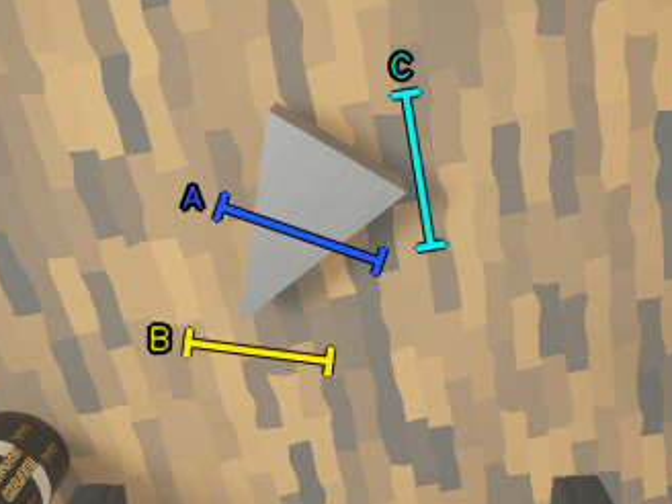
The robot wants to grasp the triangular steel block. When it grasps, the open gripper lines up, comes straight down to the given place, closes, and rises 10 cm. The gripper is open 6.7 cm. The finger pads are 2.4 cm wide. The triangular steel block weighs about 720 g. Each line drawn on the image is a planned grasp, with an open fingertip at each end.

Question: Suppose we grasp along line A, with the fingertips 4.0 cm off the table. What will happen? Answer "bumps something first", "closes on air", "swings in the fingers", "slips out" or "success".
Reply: closes on air
